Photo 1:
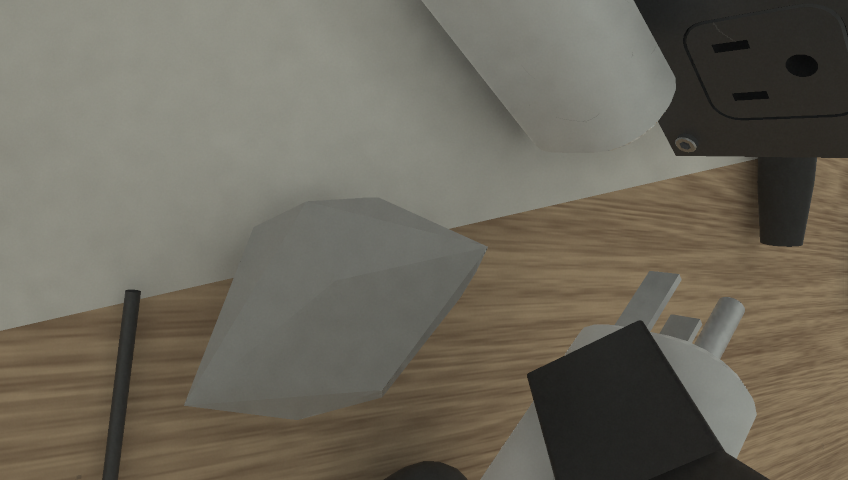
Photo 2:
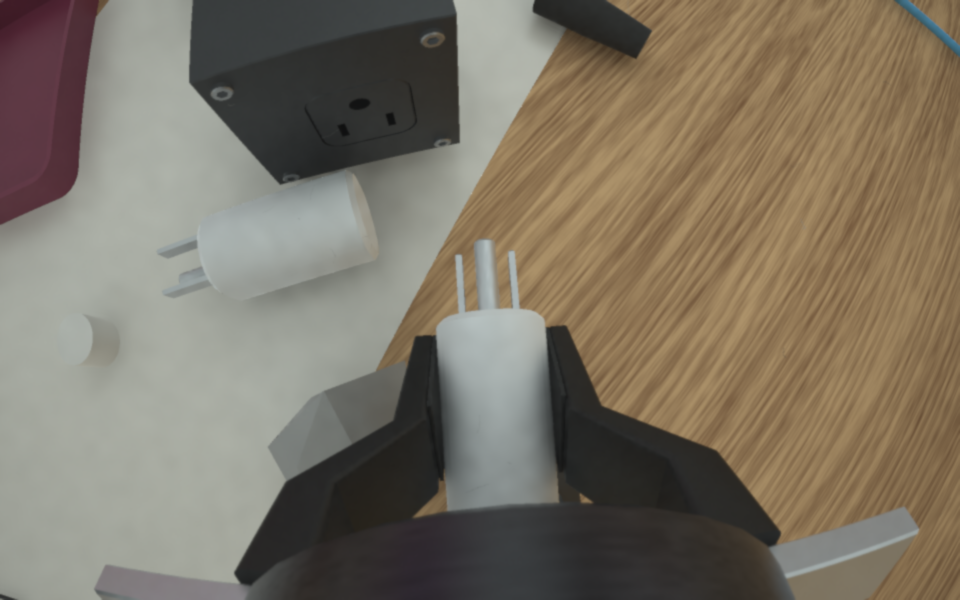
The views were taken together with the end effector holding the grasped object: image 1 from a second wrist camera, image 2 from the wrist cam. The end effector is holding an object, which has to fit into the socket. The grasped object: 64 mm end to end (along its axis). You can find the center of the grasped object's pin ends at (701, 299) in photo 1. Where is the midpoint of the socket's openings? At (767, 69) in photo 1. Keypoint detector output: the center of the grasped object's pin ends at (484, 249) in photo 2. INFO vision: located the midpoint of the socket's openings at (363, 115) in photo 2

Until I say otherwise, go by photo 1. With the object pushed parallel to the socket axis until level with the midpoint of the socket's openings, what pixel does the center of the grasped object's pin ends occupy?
(780, 150)
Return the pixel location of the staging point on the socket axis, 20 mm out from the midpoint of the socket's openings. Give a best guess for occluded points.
(724, 144)
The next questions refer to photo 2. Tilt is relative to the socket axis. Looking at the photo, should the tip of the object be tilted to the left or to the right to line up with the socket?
To the left.
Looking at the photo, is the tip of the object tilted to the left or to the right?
To the right.
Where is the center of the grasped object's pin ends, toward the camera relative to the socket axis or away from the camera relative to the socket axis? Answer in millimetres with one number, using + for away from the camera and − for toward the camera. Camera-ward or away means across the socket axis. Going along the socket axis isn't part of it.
3.3
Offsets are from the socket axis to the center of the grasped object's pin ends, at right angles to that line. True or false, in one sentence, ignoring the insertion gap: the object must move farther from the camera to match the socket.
False, it must not move farther from the camera.
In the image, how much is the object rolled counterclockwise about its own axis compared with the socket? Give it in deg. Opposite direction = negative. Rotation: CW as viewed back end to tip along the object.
2
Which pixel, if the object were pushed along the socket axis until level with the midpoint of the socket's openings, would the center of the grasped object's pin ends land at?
(450, 103)
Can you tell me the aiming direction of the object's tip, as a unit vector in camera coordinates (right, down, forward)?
[-0.07, -0.97, 0.21]
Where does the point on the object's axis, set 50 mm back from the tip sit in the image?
(500, 465)
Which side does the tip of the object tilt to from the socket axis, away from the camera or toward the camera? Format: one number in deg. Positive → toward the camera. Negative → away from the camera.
-4
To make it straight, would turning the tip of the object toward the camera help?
Yes
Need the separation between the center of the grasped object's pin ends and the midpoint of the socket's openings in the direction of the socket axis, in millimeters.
40.0 mm
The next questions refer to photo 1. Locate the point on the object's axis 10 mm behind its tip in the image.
(679, 338)
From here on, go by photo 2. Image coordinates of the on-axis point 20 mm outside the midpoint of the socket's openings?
(375, 186)
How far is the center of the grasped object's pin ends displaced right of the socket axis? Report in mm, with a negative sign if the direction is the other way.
22.2
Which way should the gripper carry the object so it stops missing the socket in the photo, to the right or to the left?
It should carry it to the left.
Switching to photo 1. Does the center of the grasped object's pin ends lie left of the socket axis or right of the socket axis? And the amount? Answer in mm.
right, 9.4 mm
